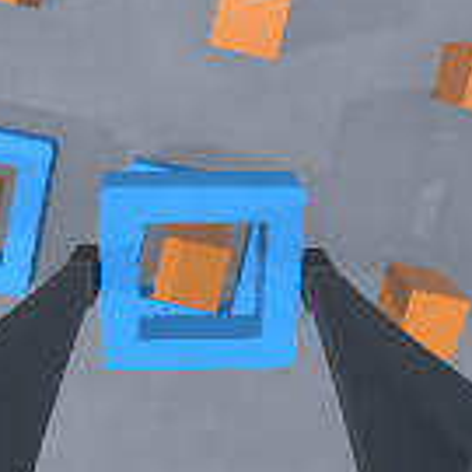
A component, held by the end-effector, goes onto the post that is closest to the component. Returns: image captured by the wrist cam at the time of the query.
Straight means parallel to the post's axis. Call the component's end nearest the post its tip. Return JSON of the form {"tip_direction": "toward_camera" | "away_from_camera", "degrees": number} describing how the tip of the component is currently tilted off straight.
{"tip_direction": "toward_camera", "degrees": 6.6}
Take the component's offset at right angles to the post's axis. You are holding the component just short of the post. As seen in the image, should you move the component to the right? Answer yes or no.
No
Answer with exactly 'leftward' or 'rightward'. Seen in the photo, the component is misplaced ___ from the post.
rightward
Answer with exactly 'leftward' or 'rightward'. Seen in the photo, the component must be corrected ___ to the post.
leftward
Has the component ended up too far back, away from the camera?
No
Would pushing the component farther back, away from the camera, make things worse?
No
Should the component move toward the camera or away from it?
away
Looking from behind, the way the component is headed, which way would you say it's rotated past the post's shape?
Counterclockwise.
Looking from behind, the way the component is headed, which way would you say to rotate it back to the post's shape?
Clockwise.
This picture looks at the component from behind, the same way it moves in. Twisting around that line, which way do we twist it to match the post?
Clockwise.
